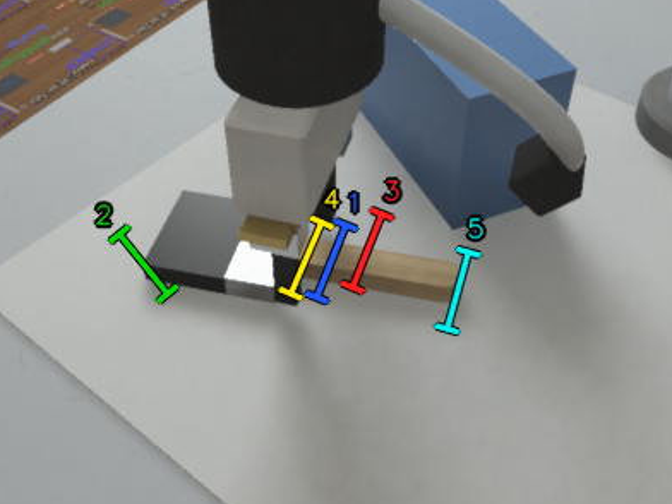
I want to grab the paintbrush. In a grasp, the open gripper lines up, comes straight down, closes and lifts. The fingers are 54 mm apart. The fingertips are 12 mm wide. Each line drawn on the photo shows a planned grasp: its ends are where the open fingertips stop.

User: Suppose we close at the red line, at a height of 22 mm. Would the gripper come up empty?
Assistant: Yes
